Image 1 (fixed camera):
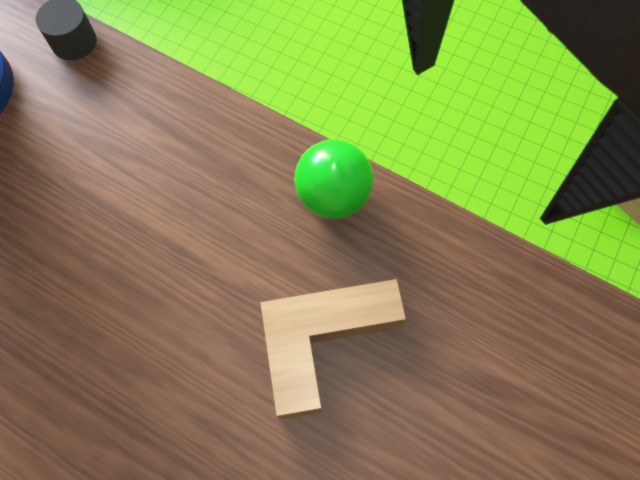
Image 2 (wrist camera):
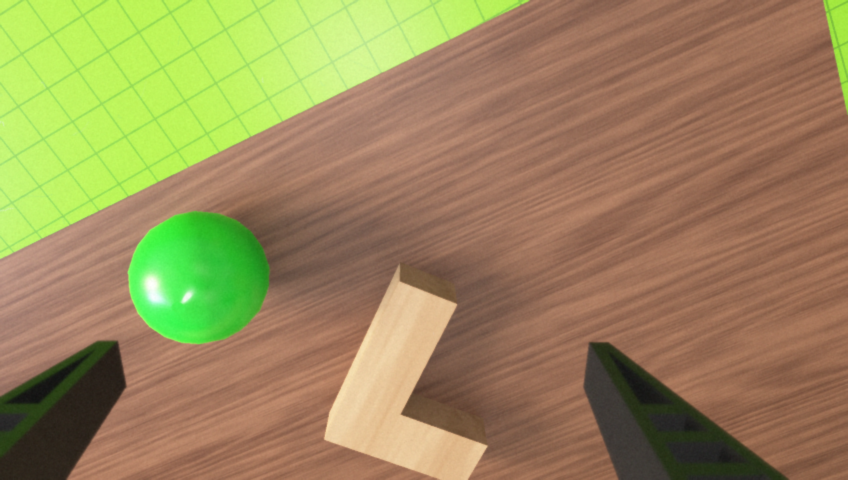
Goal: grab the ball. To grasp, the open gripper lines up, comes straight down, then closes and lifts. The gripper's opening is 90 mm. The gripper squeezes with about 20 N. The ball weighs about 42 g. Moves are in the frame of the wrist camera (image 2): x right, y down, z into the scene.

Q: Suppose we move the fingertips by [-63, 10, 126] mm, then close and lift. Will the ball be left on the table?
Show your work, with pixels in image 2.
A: Open fingertips: [118, 325] and [346, 326]
Their height above the table: 29 mm
Way in: clear.
The fingers overlap it by 18 mm from their tips.
They meet a corner or a slope.
That's too steep for friction to hold.
Answer: Yes

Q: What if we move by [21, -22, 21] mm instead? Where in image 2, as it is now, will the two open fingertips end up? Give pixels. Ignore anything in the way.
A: [261, 248] and [654, 251]

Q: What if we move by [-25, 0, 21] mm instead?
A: [57, 345] and [453, 346]

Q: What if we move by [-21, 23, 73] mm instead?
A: [168, 390] and [458, 391]

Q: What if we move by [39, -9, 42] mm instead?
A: [348, 296] and [691, 297]
